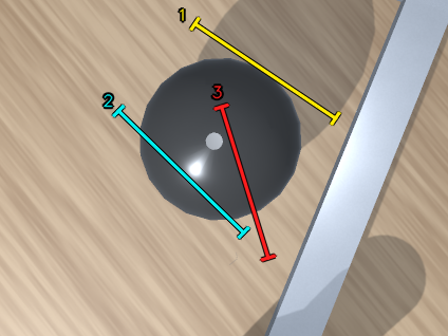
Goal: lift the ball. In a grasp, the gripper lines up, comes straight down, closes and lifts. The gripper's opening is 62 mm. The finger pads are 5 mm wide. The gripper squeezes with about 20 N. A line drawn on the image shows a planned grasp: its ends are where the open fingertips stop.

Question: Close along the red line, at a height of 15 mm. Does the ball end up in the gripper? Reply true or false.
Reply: false
